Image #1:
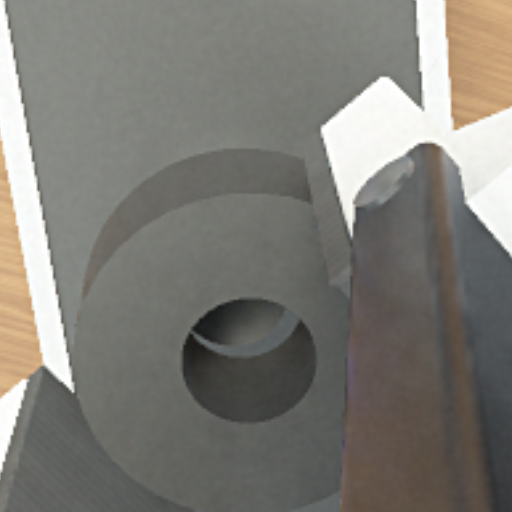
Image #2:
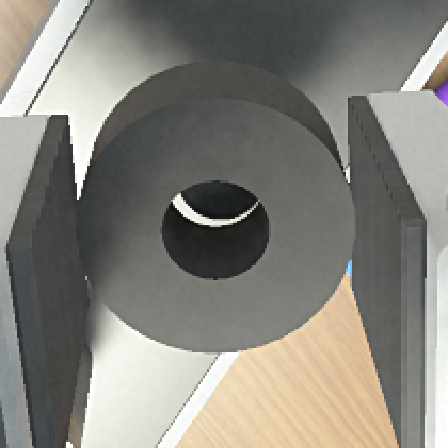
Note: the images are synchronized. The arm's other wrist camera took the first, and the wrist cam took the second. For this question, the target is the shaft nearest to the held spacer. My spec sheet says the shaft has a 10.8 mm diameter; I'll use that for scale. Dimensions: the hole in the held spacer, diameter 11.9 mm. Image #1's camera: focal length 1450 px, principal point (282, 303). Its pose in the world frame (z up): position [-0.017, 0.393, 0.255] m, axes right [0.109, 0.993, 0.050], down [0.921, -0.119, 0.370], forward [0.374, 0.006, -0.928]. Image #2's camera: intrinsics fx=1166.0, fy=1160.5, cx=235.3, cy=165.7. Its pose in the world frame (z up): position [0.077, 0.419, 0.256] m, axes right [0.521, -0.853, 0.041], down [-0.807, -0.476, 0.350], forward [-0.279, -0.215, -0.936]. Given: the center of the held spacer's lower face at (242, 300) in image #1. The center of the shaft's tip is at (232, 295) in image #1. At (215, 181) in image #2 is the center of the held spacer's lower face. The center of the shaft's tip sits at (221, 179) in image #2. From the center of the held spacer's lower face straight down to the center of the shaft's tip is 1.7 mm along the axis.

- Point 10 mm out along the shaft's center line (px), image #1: (234, 335)
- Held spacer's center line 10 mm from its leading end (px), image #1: (246, 340)
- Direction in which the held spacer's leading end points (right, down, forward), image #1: [-0.07, -0.36, 0.93]
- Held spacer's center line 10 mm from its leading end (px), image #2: (215, 213)
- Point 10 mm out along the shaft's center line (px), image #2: (224, 211)
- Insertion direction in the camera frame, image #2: [-0.04, -0.35, 0.94]
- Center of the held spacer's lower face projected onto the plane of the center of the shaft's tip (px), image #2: (215, 176)
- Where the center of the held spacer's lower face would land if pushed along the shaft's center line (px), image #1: (241, 294)
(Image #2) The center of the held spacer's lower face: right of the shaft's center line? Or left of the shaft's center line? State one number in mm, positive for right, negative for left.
-0.8
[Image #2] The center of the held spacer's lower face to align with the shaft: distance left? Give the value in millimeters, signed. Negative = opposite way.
-0.8
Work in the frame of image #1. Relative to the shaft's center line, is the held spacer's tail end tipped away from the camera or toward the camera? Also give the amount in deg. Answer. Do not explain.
Toward, 1°
